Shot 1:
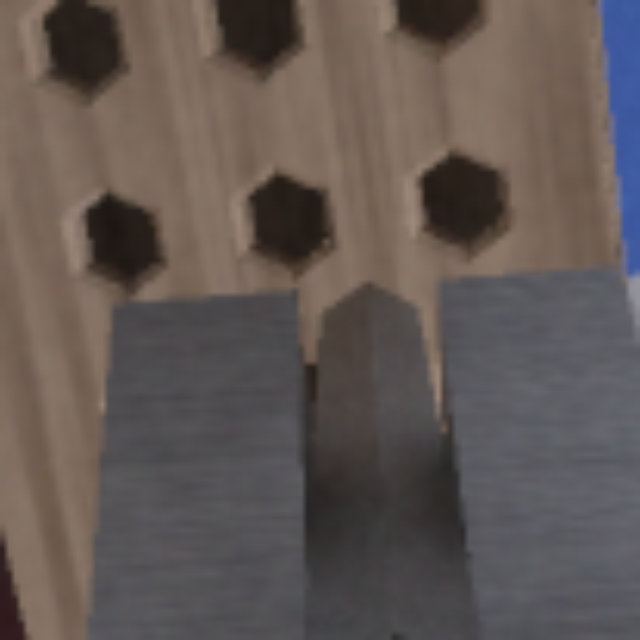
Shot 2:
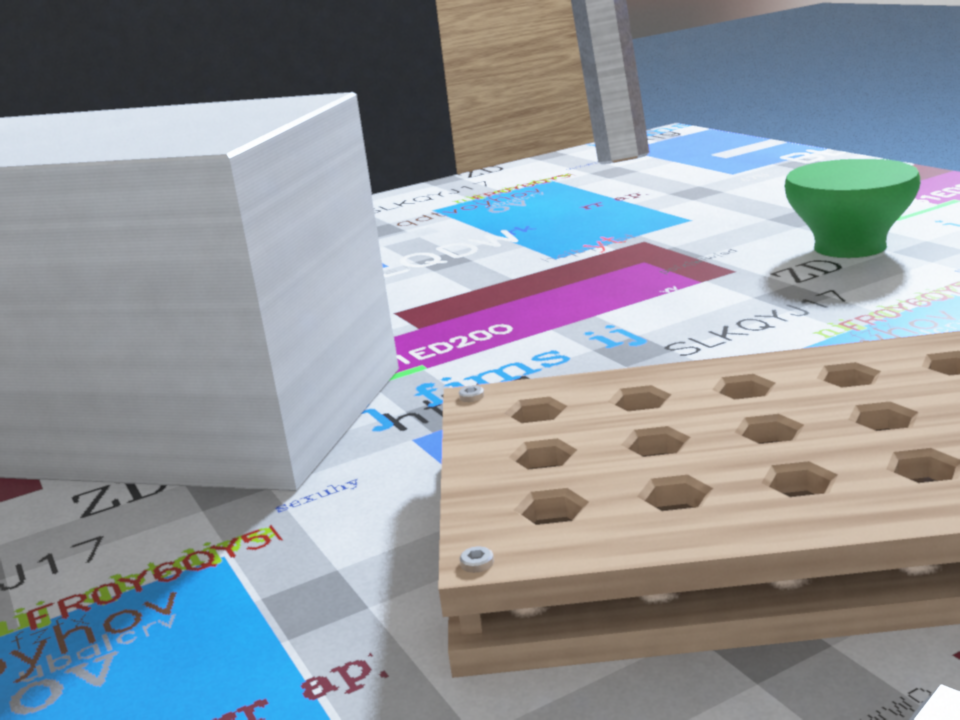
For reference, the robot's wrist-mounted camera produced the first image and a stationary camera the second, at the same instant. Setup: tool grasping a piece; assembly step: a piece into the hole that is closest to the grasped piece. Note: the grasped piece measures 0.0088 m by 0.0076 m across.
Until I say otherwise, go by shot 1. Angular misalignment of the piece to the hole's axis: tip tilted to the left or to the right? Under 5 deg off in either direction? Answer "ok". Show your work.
Tip at (370,337)
50 mm back along its center line: (383,517)
If it were straight, that would be at (227,599)
The difference has a component of 154.6 px to the right
At about 17.74 px/mm, that's 154.6 / 17.74 = 8.7 mm
Its rear end leans asin(8.7 / 50) = 10° that way, so its tip points to the left
Answer: Left
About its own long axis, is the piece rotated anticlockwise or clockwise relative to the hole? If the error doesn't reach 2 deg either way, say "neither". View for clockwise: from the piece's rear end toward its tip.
Clockwise
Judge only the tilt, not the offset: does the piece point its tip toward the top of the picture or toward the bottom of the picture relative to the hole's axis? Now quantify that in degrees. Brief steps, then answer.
Tip at (370,337)
50 mm back along its center line: (383,517)
If it were straight, that would be at (227,599)
The difference has a component of 84.2 px toward the top of the picture
At about 16.79 px/mm, that's 84.2 / 16.79 = 5.0 mm
Its rear end leans asin(5.0 / 50) = 6° that way, so its tip points toward the bottom of the picture
Answer: 6 deg down
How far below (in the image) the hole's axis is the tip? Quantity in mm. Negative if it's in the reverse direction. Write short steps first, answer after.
Tip at (370,337), hole at (457,203)
Gap along the axis ≈ 44.6 mm
Pushed straight in, it lands at (444,202)
Its miss has a component of 0.3 px toward the top of the picture
Scale that way ≈ 10.38 px/mm
Offset = 0.3 / 10.38 = 0.0 mm
Answer: 0.0
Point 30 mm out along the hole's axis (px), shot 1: (414,287)
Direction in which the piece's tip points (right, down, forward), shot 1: [-0.02, -0.36, 0.93]
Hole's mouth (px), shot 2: (639,398)
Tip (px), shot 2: (624,160)
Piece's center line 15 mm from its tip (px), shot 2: (609,69)
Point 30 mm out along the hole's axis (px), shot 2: (629,241)
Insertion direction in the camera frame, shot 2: [0.11, 0.92, 0.38]
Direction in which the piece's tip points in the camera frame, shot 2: [0.19, 0.96, 0.20]
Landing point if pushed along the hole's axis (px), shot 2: (639,401)
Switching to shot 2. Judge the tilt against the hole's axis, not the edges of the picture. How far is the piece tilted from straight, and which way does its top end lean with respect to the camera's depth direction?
10 degrees, top end away from the camera
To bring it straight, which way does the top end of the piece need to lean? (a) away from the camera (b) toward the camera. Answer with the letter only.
b
